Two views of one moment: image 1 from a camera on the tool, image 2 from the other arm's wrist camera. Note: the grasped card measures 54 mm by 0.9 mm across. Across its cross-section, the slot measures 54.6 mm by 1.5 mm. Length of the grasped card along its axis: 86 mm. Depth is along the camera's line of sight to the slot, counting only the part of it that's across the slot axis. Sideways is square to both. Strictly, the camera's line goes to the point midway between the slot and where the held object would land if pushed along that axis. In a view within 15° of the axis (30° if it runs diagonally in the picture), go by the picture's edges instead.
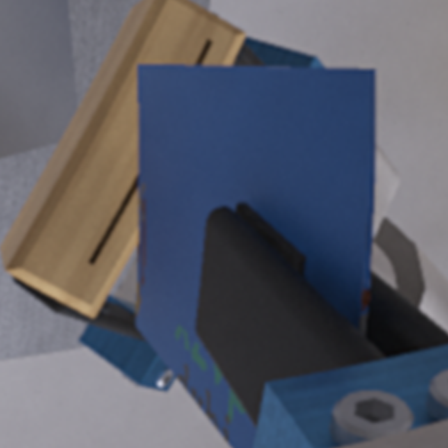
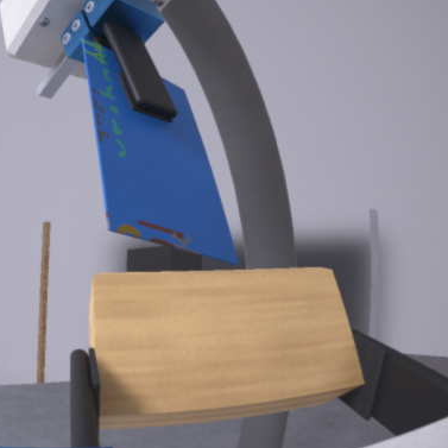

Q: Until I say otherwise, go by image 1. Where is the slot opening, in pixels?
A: [153, 151]

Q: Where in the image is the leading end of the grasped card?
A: [140, 198]

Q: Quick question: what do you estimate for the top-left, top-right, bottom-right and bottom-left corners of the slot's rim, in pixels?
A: [205, 41], [211, 44], [95, 262], [89, 259]

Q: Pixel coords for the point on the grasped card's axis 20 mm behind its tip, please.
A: [169, 218]

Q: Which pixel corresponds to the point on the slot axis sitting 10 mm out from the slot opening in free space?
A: [164, 152]

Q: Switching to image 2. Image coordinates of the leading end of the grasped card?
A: [183, 250]

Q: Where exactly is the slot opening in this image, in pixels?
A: [222, 279]

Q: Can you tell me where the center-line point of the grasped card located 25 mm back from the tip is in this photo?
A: [168, 181]

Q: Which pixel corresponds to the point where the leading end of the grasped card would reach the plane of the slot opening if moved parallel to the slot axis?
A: [188, 279]

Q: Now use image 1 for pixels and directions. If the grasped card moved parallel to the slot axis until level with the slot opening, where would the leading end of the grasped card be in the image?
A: [130, 194]

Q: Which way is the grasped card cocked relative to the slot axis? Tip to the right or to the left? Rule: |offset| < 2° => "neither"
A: left

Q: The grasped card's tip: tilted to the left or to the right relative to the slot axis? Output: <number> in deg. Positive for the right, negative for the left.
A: -3

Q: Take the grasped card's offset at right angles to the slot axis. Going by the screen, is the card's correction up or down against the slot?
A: The correction is up on the screen.

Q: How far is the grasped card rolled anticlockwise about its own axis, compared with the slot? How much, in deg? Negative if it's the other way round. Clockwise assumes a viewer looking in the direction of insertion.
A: 31

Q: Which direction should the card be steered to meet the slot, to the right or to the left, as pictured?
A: It should be steered to the right.

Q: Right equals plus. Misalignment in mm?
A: -5 mm

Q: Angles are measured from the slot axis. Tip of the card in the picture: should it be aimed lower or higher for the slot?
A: lower

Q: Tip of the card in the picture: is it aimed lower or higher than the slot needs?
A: higher

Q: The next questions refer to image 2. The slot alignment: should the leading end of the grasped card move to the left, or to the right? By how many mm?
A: 10 mm right

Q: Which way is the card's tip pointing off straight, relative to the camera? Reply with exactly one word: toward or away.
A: away

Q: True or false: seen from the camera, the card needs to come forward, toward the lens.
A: False
